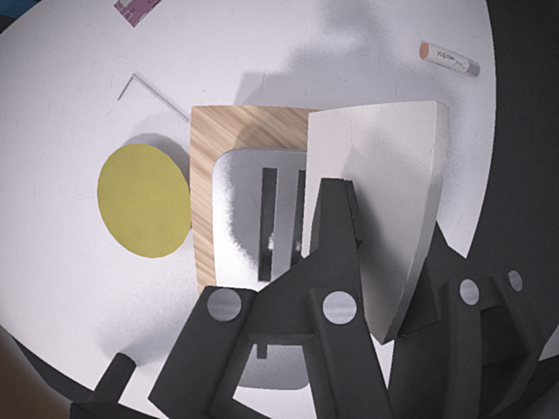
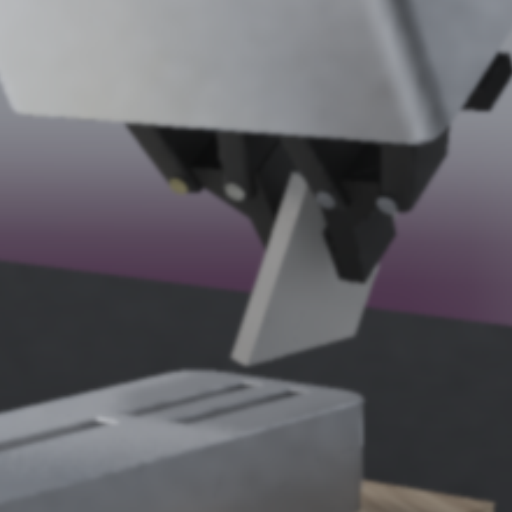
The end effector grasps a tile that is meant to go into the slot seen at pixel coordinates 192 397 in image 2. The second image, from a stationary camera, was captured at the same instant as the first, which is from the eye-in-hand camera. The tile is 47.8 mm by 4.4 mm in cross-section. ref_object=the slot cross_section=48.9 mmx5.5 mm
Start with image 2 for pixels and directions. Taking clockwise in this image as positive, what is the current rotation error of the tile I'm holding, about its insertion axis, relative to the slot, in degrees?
-2°
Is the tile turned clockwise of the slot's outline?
No.
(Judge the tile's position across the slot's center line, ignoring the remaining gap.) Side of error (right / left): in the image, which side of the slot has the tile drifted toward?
Right
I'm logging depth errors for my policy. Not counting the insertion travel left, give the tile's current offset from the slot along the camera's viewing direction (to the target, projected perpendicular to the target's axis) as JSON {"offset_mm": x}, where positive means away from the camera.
{"offset_mm": 8.8}
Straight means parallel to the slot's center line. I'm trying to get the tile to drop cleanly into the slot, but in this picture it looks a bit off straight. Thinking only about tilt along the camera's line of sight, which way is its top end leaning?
Toward the camera
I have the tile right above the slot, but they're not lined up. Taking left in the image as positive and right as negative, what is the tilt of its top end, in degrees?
-16°
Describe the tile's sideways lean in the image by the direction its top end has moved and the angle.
Right, 16°
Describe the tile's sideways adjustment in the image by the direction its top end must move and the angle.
Left, 16°
